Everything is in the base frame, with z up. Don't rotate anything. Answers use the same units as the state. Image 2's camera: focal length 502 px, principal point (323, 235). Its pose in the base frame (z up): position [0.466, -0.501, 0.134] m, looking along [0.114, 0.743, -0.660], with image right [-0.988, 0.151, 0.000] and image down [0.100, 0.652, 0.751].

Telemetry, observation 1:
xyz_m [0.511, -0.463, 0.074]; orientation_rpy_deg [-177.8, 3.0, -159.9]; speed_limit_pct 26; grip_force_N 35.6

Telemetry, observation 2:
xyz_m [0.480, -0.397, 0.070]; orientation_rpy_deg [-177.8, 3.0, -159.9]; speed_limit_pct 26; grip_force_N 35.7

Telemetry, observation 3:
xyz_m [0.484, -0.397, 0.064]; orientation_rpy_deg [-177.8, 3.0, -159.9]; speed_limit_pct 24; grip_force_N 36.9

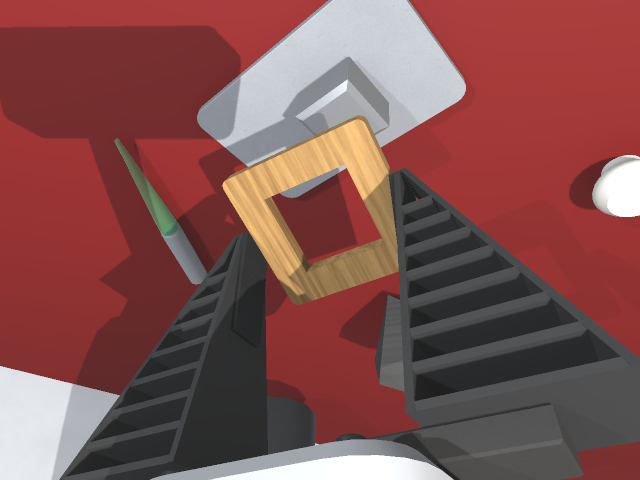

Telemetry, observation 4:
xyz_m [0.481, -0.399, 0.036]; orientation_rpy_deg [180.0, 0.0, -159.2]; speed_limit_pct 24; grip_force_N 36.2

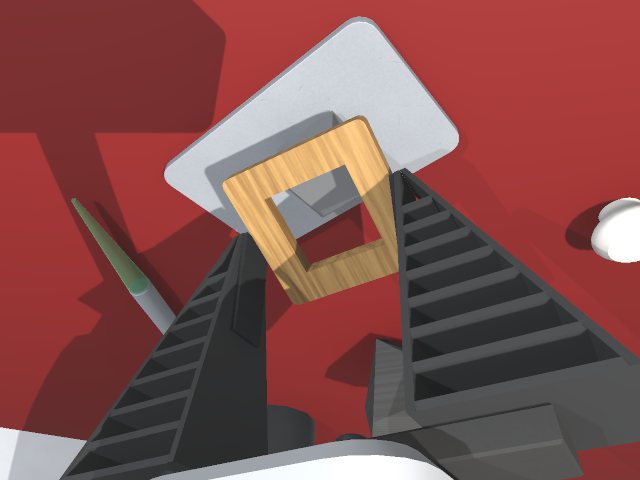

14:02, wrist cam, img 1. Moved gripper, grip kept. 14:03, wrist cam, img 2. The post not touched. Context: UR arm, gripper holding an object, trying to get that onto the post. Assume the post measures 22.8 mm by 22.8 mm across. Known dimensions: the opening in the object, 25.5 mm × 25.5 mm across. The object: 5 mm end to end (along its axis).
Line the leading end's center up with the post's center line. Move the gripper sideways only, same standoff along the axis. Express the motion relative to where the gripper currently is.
[0.000, 0.000, 0.000]
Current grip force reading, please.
36.2 N
